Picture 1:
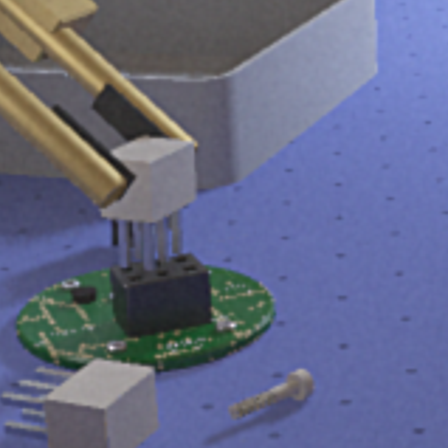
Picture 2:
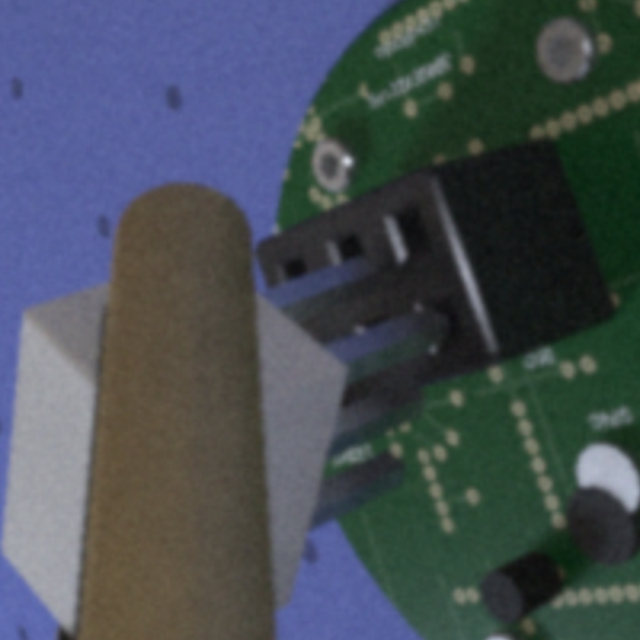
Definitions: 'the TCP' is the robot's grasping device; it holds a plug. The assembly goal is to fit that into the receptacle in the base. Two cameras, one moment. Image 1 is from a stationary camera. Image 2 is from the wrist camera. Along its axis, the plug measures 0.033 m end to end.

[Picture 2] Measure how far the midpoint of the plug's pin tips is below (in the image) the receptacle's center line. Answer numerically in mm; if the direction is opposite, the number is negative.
6.4
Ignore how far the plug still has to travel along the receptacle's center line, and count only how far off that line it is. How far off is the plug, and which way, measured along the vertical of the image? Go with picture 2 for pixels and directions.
6.4 mm toward the bottom
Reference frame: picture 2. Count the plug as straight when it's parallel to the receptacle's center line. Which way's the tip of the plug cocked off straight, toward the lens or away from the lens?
Toward
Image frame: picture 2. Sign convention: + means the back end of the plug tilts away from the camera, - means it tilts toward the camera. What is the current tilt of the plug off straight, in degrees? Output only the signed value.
+2
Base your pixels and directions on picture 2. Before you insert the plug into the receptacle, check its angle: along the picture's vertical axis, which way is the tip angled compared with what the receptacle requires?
Up
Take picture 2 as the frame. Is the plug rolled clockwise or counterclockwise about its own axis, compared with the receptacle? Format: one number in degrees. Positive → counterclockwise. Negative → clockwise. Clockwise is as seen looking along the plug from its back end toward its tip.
43
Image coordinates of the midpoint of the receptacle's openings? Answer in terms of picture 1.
(159, 268)
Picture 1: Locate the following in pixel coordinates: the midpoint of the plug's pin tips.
(152, 259)
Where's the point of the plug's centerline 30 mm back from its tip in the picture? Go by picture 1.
(146, 158)
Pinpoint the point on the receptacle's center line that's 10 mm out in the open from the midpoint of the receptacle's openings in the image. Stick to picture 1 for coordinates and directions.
(156, 235)
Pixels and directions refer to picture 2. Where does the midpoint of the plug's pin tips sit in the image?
(382, 371)
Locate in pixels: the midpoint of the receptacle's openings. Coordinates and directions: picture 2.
(363, 300)
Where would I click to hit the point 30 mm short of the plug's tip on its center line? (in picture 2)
(101, 492)
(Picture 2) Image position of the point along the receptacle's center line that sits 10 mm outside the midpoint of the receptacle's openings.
(279, 327)
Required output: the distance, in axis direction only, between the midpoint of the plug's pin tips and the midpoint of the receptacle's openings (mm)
0.7 mm
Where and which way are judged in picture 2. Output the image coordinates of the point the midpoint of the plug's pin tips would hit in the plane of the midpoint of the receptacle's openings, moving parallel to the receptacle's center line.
(387, 369)
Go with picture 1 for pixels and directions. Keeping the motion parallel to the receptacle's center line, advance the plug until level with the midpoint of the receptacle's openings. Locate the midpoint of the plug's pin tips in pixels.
(152, 261)
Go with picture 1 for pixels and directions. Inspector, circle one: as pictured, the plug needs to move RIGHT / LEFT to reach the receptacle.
Right
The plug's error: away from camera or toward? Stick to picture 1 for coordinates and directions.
Away from the camera.
